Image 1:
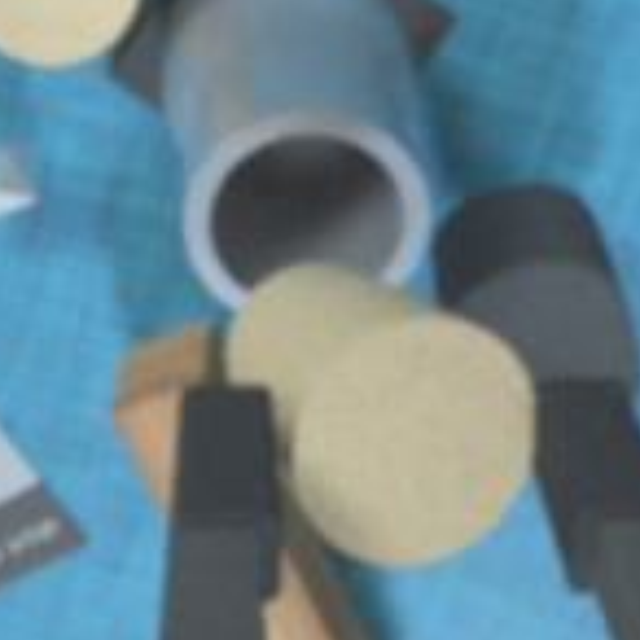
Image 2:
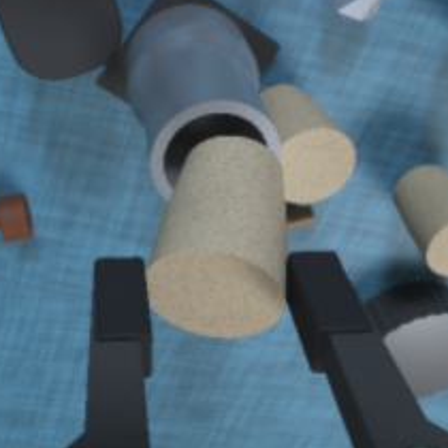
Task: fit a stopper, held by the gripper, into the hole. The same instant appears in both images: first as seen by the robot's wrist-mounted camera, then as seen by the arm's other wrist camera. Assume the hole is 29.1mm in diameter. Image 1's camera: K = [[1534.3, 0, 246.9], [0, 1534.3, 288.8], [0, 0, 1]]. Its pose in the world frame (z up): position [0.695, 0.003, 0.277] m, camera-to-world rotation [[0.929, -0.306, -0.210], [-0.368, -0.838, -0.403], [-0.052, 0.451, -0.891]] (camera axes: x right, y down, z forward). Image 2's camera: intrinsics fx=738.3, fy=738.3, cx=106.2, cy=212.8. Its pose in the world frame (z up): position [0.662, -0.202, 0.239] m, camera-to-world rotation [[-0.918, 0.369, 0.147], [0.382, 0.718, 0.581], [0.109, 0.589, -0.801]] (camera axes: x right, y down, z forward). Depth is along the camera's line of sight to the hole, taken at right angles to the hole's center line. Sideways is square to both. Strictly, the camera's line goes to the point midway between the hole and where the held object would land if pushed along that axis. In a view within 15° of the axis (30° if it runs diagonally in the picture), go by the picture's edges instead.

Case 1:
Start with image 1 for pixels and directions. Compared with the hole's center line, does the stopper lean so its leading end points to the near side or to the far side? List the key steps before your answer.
Leading end at x=310, y=348
30 mm back along its center line: x=392, y=421
If it were straight, that would be at x=327, y=481
The difference has a component of 42.1 px to the near side
At about 6.72 px/mm, that's 42.1 / 6.72 = 6.3 mm
Its tail end leans asin(6.3 / 30) = 12° that way, so its leading end points to the far side
Final answer: far side
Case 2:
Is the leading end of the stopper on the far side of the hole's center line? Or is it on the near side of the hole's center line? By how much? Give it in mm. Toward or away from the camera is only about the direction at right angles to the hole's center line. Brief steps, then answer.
Image 1: leading end at x=310, y=348, hole at x=307, y=223
Image 2: leading end at x=233, y=173, hole at x=215, y=160
Let g be the gap along the axis, d the offset away from image 1's camera, and s the offset to the right in image 1
s ≈ -1.8 mm
In image 1 it looks 17.0 mm out along the axis: 0.47 g + 0.88 d + 0.01 s = 17.0
In image 2 it looks 4.2 mm out along the axis: 0.51 g - 0.85 d - 0.15 s = 4.2
Solving: g = 21.1 mm, d = 8.1 mm
Final answer: far side, 8.1 mm
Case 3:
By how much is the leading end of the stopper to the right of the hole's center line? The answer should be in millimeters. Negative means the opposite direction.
-1.8
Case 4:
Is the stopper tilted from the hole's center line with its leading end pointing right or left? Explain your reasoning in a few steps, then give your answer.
Leading end at x=310, y=348
30 mm back along its center line: x=392, y=421
If it were straight, that would be at x=327, y=481
The difference has a component of 72.2 px right
At about 8.35 px/mm, that's 72.2 / 8.35 = 8.6 mm
Its tail end leans asin(8.6 / 30) = 17° that way, so its leading end points left
Final answer: left
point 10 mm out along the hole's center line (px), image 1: x=311, y=257
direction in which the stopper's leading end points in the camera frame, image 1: [-0.29, -0.26, 0.92]
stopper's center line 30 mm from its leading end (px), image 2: x=217, y=267
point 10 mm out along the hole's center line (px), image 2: x=221, y=179
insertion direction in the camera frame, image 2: [-0.02, -0.54, 0.84]
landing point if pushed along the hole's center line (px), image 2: x=220, y=134
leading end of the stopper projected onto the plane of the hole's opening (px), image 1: x=301, y=272
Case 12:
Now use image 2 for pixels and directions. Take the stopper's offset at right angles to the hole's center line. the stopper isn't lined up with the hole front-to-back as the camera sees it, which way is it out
forward, toward the camera
